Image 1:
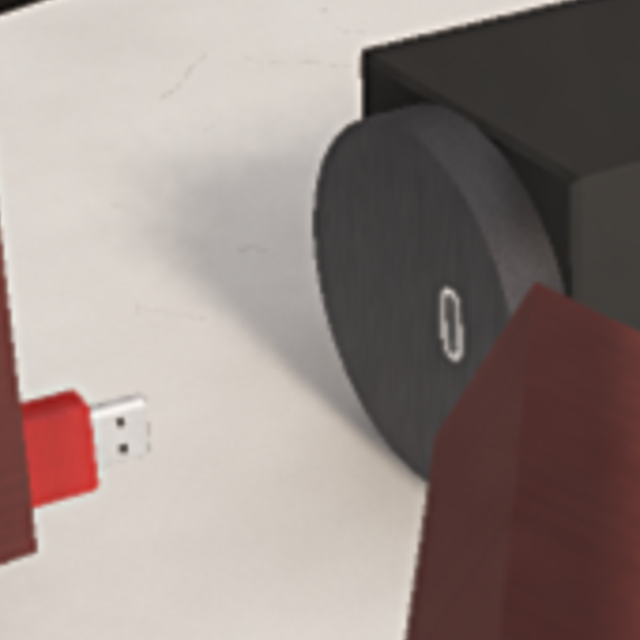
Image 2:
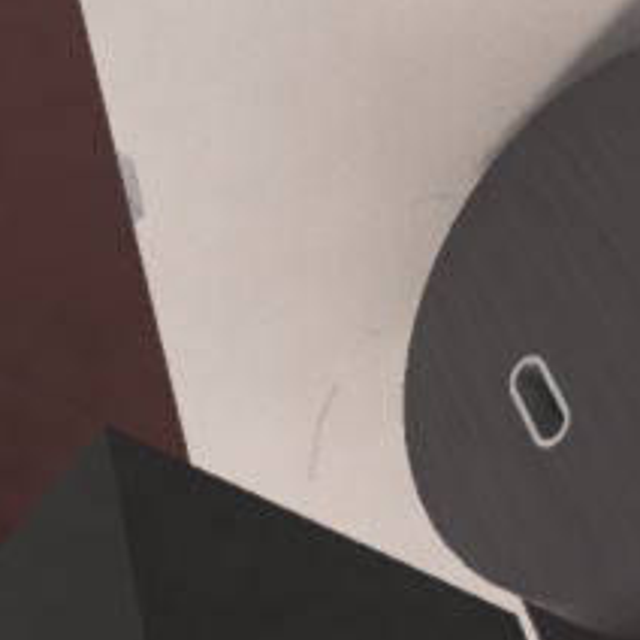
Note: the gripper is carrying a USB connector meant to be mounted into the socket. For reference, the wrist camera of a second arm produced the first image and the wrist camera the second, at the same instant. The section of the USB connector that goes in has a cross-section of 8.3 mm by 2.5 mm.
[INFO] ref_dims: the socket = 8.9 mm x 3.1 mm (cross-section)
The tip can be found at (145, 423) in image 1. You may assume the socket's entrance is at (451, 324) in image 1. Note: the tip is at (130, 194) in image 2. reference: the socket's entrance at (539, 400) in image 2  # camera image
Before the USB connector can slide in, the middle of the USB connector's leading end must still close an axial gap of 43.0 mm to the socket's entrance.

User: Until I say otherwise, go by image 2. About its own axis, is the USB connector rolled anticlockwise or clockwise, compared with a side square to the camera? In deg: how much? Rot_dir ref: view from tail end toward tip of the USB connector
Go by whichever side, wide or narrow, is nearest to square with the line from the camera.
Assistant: Clockwise, 24°

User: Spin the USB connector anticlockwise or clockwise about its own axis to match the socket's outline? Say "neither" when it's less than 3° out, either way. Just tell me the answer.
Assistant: neither

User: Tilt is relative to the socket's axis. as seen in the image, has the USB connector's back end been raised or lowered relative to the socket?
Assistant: it's been raised.

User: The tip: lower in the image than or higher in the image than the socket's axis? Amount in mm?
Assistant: Higher, 0.1 mm
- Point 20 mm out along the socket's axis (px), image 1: (315, 368)
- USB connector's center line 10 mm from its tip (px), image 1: (63, 445)
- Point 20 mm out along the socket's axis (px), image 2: (356, 308)
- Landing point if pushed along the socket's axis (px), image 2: (539, 399)
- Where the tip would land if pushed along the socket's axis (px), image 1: (451, 325)
